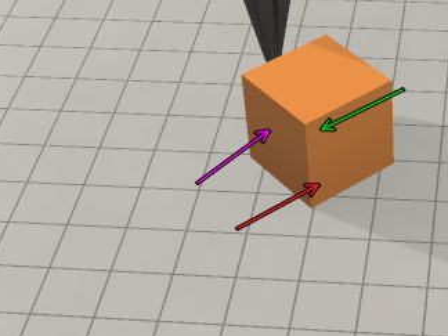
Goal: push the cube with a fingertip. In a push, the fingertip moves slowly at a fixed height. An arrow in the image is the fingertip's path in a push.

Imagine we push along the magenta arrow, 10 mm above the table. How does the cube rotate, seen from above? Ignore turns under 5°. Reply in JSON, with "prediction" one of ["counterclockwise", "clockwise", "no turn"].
{"prediction": "clockwise"}
